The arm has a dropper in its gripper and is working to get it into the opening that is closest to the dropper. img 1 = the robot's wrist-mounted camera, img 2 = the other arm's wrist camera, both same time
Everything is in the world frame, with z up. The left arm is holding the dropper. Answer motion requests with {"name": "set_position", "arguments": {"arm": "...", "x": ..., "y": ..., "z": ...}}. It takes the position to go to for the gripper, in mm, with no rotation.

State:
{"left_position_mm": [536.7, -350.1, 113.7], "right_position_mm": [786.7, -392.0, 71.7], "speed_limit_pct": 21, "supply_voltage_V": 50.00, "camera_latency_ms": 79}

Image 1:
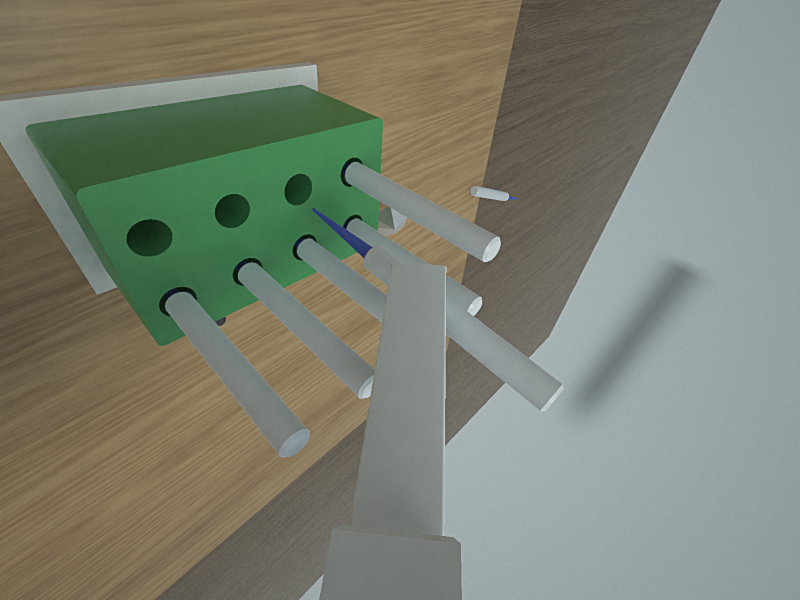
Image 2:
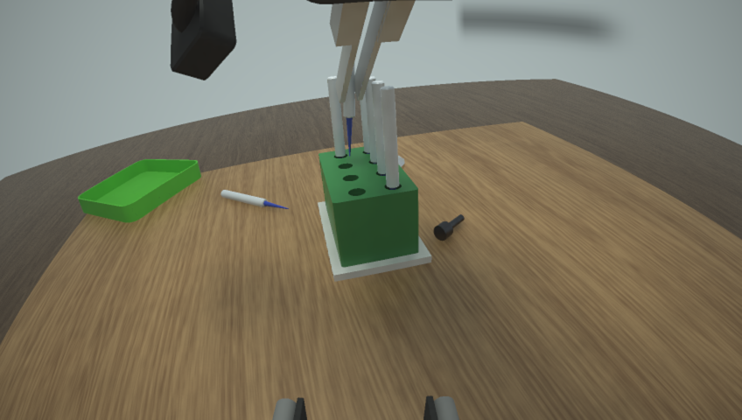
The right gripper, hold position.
{"name": "set_position", "arguments": {"arm": "right", "x": 786.7, "y": -392.0, "z": 71.7}}
